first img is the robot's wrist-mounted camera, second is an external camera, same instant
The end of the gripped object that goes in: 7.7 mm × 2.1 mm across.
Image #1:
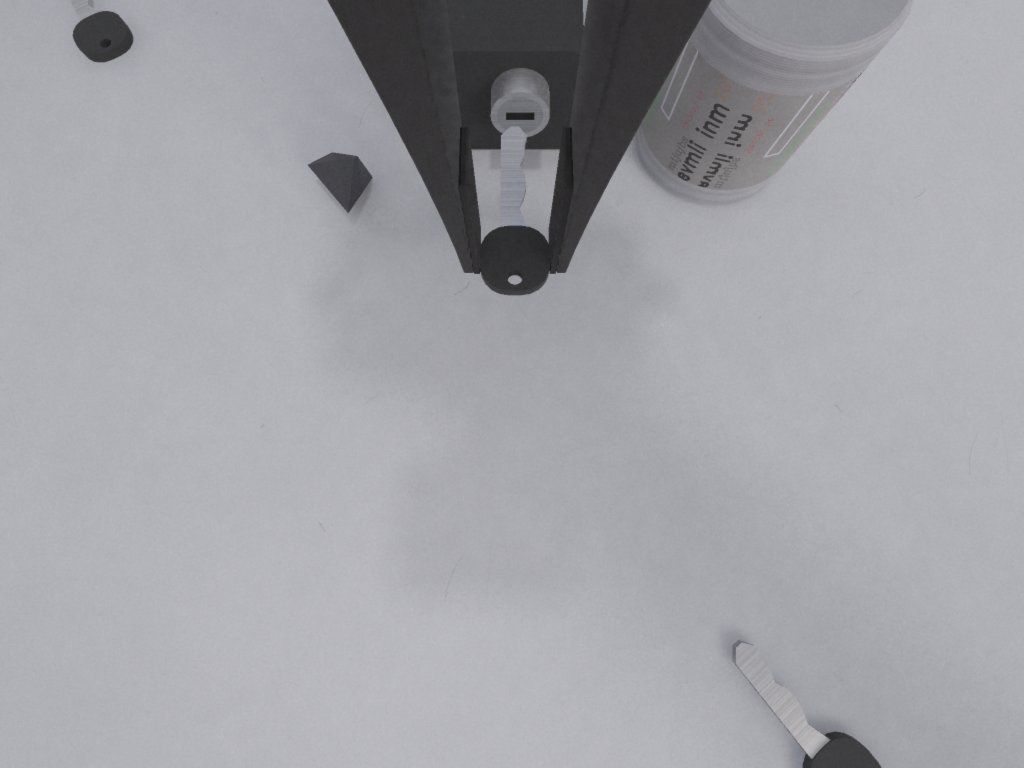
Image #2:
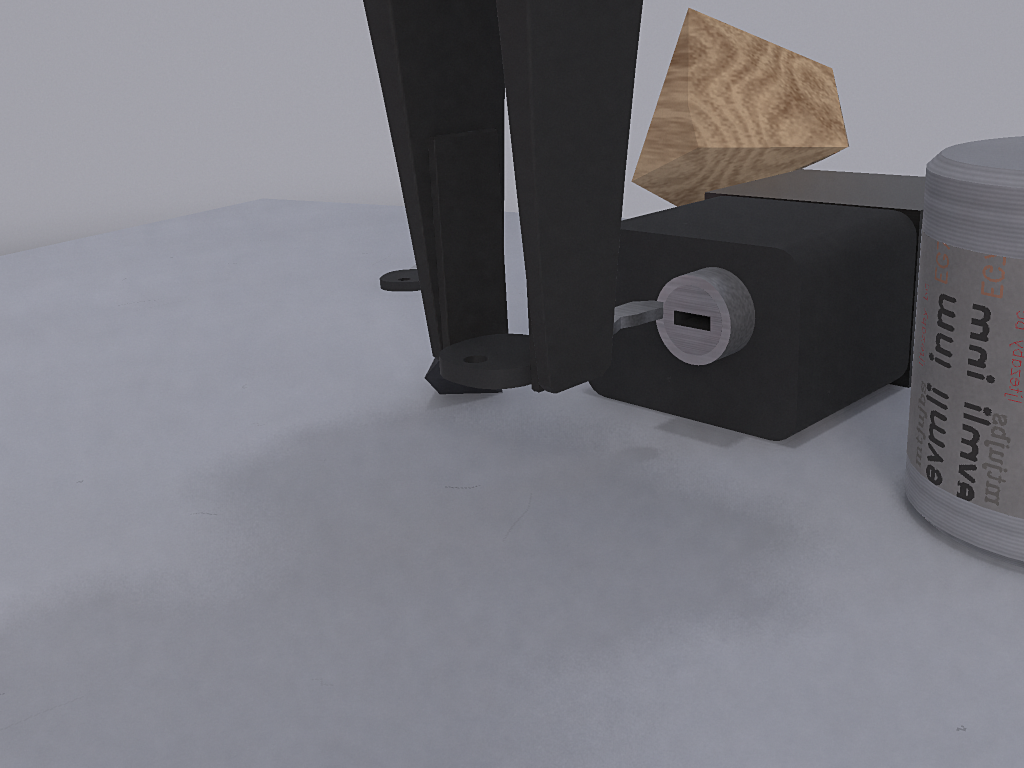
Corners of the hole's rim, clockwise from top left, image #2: (673, 310), (710, 316), (710, 331), (674, 324)
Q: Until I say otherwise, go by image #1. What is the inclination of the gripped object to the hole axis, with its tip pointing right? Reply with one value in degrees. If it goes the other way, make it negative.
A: 0
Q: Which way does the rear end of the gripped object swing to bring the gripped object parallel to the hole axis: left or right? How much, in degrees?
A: 0 degrees
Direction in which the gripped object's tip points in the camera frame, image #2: [0.71, -0.26, 0.66]
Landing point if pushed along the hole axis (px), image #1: (514, 104)
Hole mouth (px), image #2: (692, 320)
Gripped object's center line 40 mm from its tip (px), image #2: (503, 359)
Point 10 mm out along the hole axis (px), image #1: (520, 145)
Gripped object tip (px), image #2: (658, 306)
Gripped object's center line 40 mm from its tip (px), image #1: (514, 259)
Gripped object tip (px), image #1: (514, 129)
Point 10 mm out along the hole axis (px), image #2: (659, 332)
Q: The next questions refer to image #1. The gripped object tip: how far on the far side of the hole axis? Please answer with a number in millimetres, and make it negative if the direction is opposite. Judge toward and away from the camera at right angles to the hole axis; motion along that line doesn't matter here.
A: -4
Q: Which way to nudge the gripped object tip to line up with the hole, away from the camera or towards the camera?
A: Away
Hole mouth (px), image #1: (520, 116)
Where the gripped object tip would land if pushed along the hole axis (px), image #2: (684, 297)
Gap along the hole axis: 8 mm
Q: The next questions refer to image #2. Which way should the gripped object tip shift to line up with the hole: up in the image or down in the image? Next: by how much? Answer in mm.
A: Down, 5 mm
